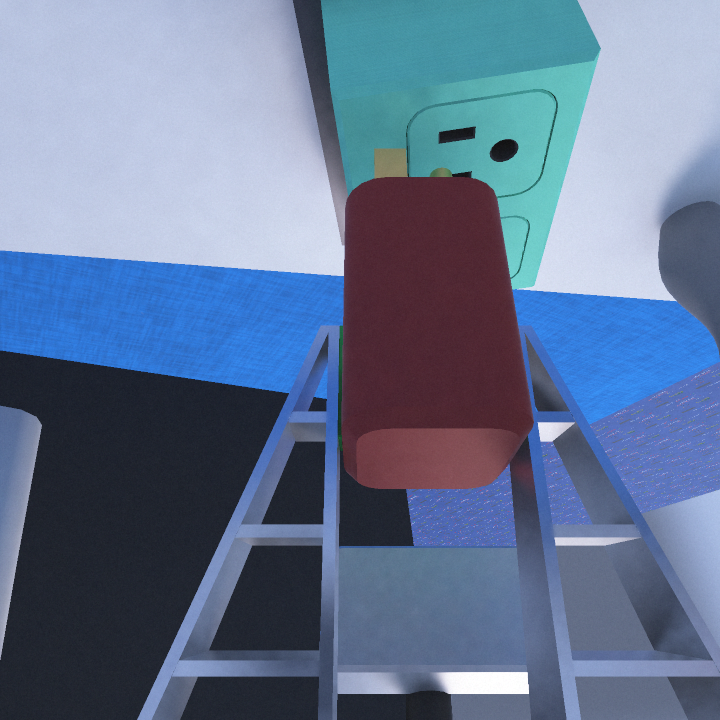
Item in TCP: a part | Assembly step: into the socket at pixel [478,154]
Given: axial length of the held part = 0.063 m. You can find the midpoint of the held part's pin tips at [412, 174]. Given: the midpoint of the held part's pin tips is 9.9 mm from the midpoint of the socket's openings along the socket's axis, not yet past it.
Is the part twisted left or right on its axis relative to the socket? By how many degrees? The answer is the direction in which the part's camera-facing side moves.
right, 6°
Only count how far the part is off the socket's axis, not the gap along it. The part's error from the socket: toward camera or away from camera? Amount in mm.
Toward camera, 9.5 mm.
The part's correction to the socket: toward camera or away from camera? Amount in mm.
Away from camera, 9.5 mm.
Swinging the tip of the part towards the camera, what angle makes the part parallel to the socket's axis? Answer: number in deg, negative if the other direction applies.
3
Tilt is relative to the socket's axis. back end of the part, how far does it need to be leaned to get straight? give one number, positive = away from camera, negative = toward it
+3°
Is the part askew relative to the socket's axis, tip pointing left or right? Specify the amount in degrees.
right, 5°
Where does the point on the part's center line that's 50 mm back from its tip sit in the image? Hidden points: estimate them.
[426, 385]
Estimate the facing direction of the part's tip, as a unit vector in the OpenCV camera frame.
[0.00, -0.87, 0.50]
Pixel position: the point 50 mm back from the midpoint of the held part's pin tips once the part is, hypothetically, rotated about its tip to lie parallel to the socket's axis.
[454, 386]
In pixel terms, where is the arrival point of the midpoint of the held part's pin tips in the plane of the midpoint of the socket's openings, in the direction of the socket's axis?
[406, 142]
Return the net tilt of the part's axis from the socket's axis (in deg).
6°
